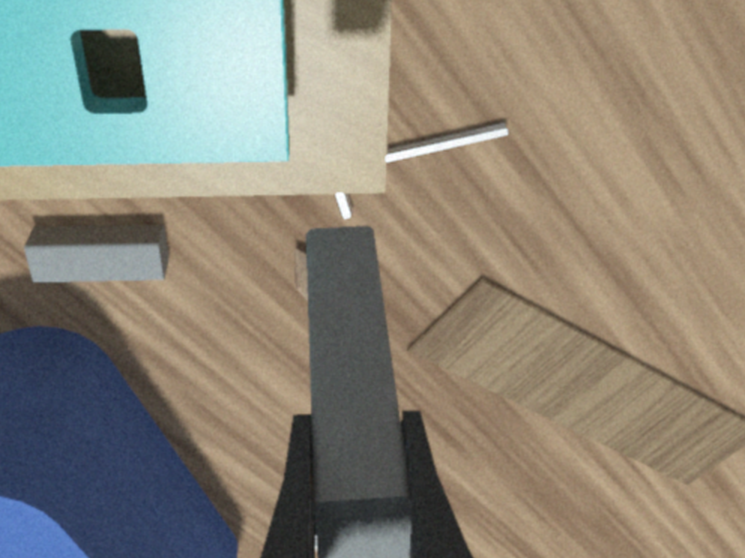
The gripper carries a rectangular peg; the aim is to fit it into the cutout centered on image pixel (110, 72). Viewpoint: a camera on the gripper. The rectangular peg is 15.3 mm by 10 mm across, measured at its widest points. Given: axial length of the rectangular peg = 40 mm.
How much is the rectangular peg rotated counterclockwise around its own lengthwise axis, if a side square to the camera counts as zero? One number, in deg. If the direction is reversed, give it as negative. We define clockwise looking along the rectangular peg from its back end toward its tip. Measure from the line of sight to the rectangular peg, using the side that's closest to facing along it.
-2
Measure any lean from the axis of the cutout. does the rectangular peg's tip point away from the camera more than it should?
no
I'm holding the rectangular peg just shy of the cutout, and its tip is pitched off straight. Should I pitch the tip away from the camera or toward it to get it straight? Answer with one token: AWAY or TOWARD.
AWAY
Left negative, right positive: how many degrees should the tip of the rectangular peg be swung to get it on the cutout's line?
2°
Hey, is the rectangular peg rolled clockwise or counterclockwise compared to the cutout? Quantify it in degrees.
1 deg counterclockwise
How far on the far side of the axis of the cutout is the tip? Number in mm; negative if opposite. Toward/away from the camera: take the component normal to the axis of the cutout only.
7.3
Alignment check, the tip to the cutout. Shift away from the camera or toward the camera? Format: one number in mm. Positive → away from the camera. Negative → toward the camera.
-7.3
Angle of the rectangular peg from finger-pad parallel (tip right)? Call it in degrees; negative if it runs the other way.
-2
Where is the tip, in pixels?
(340, 264)
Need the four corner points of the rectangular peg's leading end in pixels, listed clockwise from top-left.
(305, 228), (374, 225), (373, 298), (309, 302)
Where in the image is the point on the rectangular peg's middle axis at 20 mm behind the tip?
(350, 377)
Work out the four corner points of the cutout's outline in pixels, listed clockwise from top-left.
(68, 29), (137, 28), (149, 113), (84, 114)
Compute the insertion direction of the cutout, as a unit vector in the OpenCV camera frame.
[-0.02, -0.49, 0.87]
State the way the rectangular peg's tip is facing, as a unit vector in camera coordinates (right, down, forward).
[-0.05, -0.53, 0.85]
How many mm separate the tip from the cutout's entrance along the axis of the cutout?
31.0 mm
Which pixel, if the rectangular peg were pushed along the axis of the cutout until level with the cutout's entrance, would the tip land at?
(336, 148)
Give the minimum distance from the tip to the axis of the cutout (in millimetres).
42.7
